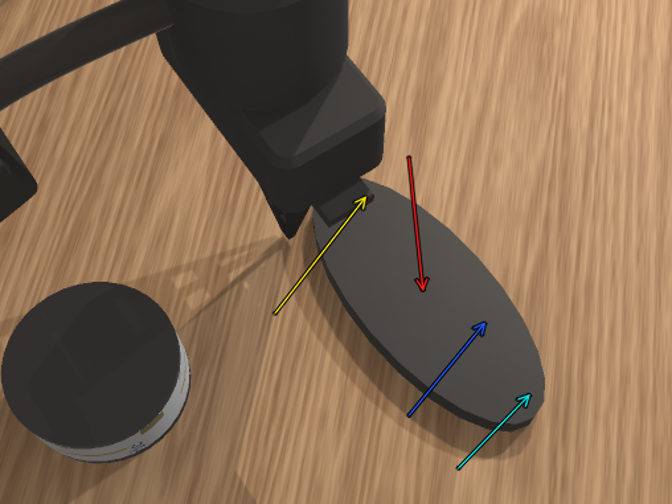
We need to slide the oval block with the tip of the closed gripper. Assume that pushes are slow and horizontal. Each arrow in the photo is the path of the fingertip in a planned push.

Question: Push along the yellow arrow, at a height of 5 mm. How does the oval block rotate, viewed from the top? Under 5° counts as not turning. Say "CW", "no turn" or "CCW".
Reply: CW
